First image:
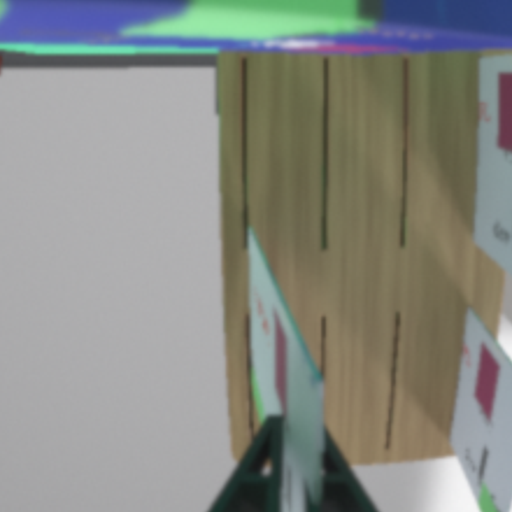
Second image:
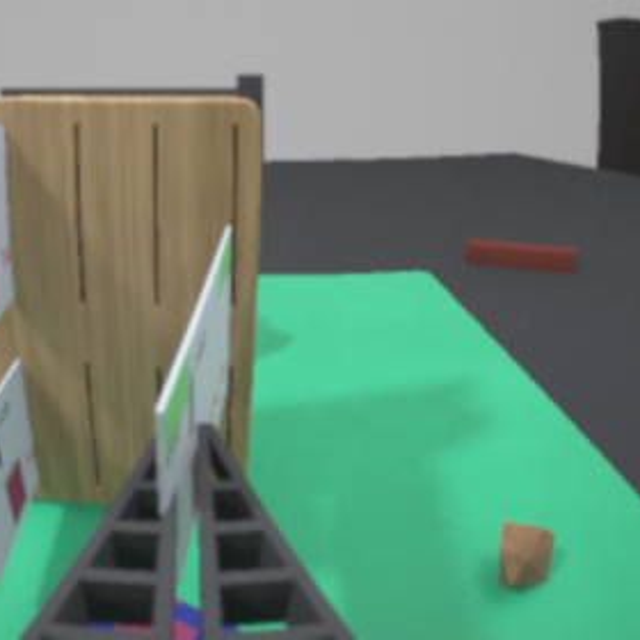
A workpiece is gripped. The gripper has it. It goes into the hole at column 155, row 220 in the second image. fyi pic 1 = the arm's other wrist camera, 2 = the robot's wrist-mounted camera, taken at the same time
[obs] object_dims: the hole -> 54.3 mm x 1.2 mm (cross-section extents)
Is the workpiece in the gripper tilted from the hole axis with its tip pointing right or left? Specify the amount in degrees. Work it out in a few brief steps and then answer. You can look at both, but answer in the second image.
Tip at (227, 311)
50 mm back along its center line: (201, 411)
If it were straight, that would be at (245, 405)
The difference has a component of 43.5 px left
At about 4.83 px/mm, that's 43.5 / 4.83 = 9.0 mm
Its rear end leans asin(9.0 / 50) = 10° that way, so its tip points right
=> 10° right
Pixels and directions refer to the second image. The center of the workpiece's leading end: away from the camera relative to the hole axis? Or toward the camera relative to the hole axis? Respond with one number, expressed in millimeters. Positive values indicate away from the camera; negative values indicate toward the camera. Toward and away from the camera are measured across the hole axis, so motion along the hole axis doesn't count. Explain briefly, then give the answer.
The second image: tip at (227, 311), hole at (155, 220)
The first image: tip at (252, 314), hole at (322, 390)
Let g be the gap along the axis, d the offset away from the second image's camera, and s the offset to the right in the second image
s ≈ 20.0 mm
In the second image it looks 21.9 mm out along the axis: 0.25 g + 0.93 d - 0.26 s = 21.9
In the first image it looks -24.1 mm out along the axis: 0.56 g - 0.83 d - 0.05 s = -24.1
Solving: g = 1.4 mm, d = 28.8 mm
=> 28.8
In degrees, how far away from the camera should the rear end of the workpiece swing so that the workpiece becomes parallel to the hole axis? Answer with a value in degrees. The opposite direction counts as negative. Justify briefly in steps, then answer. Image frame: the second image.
If it were straight, the workpiece would be seen about 25° from end-on
It's seen about 27° from end-on
Its rear end leans 27 - 25 = 2° away from the camera, so its tip points toward the camera
=> -2
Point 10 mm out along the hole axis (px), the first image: (323, 408)
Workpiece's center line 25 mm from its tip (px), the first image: (263, 352)
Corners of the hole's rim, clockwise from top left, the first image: (321, 318), (325, 318), (322, 451), (318, 451)
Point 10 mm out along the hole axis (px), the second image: (153, 229)
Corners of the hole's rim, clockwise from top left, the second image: (153, 129), (157, 129), (159, 304), (155, 304)
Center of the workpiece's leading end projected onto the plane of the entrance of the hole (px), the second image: (227, 310)
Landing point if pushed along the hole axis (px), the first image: (252, 312)
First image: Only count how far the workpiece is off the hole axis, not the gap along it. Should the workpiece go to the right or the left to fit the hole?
It should go to the right.
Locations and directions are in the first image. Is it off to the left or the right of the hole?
left
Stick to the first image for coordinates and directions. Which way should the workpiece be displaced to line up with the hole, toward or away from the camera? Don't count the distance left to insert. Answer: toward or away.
away
